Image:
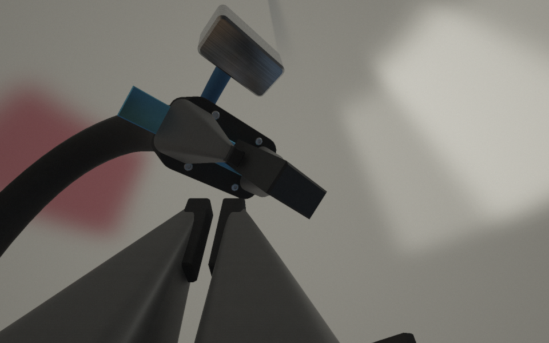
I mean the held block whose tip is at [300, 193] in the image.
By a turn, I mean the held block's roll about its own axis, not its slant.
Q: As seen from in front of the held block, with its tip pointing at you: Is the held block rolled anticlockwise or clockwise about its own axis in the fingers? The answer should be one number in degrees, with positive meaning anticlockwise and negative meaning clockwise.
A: -5

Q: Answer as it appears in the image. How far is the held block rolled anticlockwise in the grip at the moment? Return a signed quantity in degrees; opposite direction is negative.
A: -5
